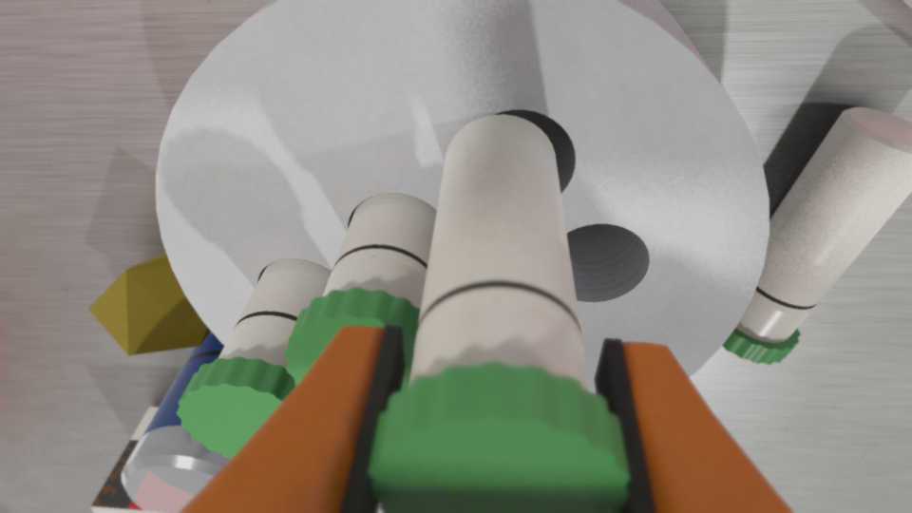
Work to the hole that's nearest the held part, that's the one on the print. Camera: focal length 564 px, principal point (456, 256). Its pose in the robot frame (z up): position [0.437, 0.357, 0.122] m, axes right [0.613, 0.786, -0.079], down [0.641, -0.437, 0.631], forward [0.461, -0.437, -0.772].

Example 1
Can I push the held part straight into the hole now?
Not yet. Move the held part 3 mm right. Then push it straight in.
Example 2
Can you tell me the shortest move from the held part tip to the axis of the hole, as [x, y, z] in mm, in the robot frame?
[2.0, 2.2, 0.0]
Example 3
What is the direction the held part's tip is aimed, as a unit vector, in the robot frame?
[-0.01, -0.01, -1.00]
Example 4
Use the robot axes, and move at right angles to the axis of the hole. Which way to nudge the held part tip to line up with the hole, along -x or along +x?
+x
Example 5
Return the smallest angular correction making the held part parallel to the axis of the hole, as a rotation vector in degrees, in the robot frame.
[1, -1, 0]
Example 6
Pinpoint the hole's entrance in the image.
(516, 164)
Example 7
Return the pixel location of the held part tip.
(500, 163)
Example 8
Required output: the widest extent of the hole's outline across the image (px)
116
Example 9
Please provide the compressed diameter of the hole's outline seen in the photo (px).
101
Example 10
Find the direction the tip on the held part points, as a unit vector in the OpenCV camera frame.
[0.06, -0.63, 0.77]
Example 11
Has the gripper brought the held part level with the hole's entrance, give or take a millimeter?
Yes
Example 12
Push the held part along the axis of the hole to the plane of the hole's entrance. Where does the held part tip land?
(500, 162)
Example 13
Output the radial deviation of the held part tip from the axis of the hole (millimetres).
3
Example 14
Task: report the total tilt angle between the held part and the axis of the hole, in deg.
1
